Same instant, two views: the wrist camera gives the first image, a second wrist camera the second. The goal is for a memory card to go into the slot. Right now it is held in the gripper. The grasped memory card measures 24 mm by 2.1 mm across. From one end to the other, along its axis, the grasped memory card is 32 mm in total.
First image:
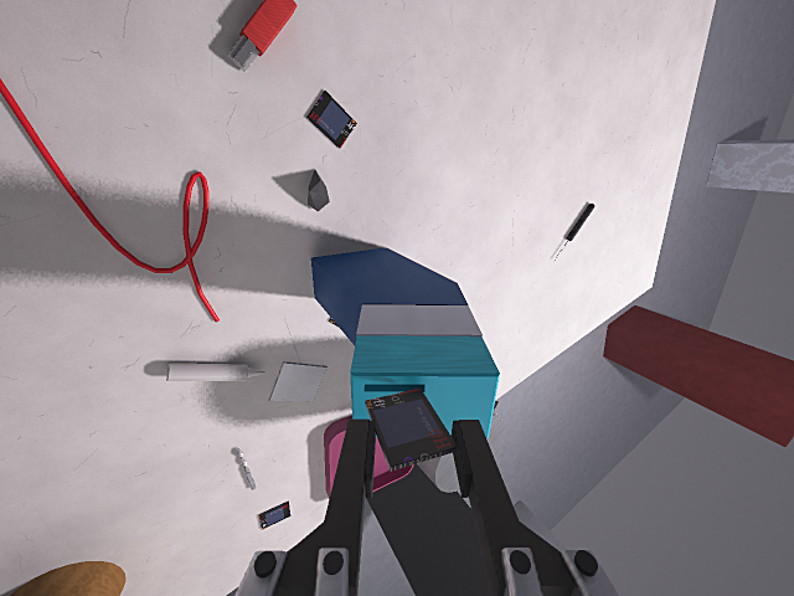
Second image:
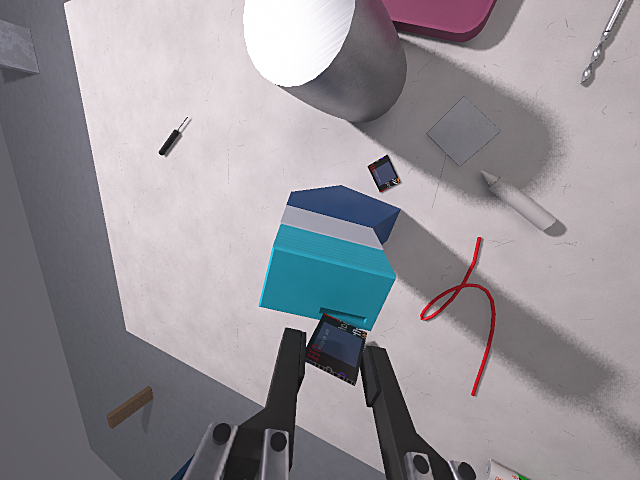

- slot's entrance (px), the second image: (343, 315)
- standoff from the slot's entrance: 5.6 mm
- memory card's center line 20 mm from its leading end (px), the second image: (334, 350)
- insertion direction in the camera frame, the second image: [-0.01, -0.41, 0.91]
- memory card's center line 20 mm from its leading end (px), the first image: (411, 431)
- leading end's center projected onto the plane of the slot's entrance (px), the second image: (343, 316)
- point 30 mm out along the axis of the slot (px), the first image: (394, 445)
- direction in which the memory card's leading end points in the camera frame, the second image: [0.30, -0.31, 0.90]
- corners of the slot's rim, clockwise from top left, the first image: (363, 383), (425, 384), (424, 392), (363, 391)
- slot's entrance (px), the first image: (394, 388)
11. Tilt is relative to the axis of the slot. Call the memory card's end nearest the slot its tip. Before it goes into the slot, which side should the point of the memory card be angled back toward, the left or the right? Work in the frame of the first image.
It should be angled back toward the right.
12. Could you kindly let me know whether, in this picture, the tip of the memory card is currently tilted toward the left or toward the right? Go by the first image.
The tip is tilted toward the left.
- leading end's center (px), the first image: (393, 395)
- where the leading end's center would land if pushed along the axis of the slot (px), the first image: (393, 386)
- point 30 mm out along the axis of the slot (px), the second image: (349, 362)
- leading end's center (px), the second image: (344, 323)
